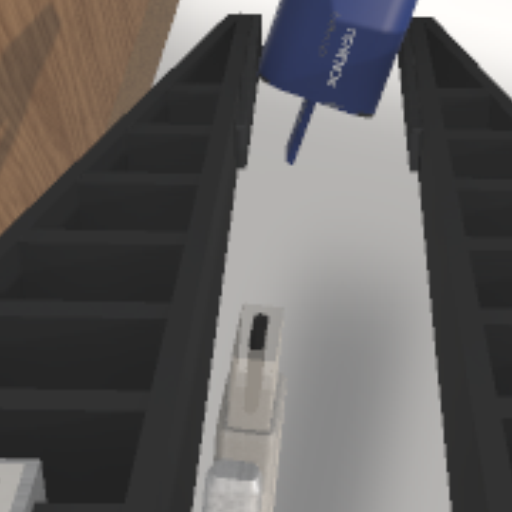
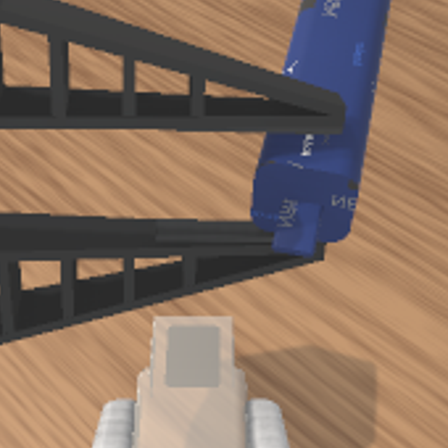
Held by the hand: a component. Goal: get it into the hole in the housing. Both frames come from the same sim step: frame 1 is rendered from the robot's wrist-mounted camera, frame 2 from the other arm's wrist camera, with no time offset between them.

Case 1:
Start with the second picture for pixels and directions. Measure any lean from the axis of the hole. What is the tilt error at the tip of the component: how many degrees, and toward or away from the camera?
13° away from the camera

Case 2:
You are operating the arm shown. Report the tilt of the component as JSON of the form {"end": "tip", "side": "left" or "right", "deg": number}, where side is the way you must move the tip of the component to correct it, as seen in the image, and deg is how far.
{"end": "tip", "side": "right", "deg": 13}

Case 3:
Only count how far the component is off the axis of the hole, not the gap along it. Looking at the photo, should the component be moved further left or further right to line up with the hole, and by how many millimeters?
Further left, 17 mm
